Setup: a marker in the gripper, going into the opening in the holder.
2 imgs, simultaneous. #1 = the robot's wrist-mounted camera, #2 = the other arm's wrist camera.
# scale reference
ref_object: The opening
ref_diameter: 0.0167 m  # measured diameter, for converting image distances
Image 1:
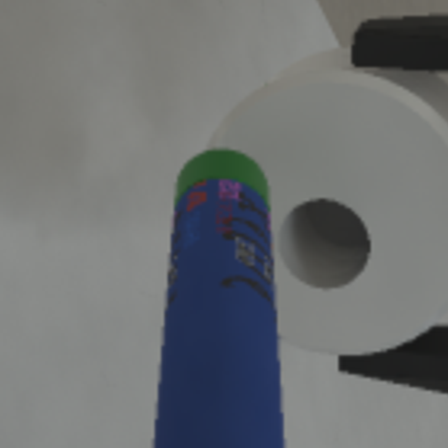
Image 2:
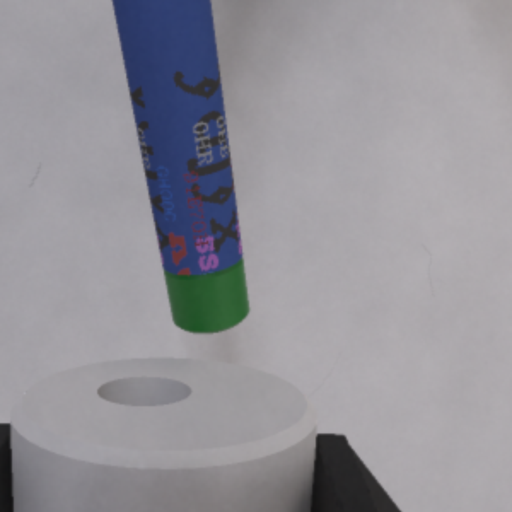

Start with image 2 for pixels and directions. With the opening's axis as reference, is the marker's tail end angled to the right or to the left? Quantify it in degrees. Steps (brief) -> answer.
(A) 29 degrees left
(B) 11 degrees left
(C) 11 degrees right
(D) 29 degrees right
Leading end at (211, 318)
50 mm back along its center line: (168, 45)
If it were straight, that would be at (221, 49)
The difference has a component of 53.0 px to the left
At about 5.78 px/mm, that's 53.0 / 5.78 = 9.2 mm
Its tail end leans asin(9.2 / 50) = 11° that way, so its leading end points to the right
Answer: B
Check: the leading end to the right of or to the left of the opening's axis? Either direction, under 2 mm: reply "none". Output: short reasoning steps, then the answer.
Leading end at (211, 318), opening at (144, 390)
Gap along the axis ≈ 10.4 mm
Pushed straight in, it lands at (210, 368)
Its miss has a component of 64.5 px to the right
Scale that way ≈ 5.26 px/mm
Offset = 64.5 / 5.26 = 12.3 mm
Answer: Right
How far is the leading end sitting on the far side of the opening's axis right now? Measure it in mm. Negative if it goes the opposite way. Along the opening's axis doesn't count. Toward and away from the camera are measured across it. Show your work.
Image 2: leading end at (211, 318), opening at (144, 390)
Image 1: leading end at (222, 189), opening at (323, 244)
Let g be the gap along the axis, d the offset away from image 2's camera, and s the offset to the right in image 2
s ≈ 12.2 mm
In image 2 it looks 14.3 mm out along the axis: 0.95 g + 0.31 d - 0.02 s = 14.3
In image 1 it looks -19.3 mm across the axis (right is positive): -0.85 d - 0.52 s = -19.3
Solving: g = 10.3 mm, d = 15.2 mm
Answer: 15.2
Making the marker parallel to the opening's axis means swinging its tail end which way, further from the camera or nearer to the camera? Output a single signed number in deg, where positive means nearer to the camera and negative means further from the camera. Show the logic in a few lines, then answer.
If it were straight, the marker would be seen about 79° from end-on
It's seen about 64° from end-on
Its tail end leans 79 - 64 = 15° nearer to the camera, so its leading end points further from the camera
Answer: -15
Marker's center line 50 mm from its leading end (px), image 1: (220, 350)
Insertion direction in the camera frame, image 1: [0.16, -0.44, 0.89]
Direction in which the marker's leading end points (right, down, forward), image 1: [-0.09, -0.59, 0.80]
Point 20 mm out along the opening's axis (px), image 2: (146, 278)
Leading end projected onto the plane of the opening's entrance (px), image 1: (237, 174)
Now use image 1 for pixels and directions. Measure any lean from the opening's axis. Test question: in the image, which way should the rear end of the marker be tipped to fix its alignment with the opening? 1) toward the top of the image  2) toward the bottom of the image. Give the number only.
1
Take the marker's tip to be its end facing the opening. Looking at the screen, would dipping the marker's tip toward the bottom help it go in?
Yes
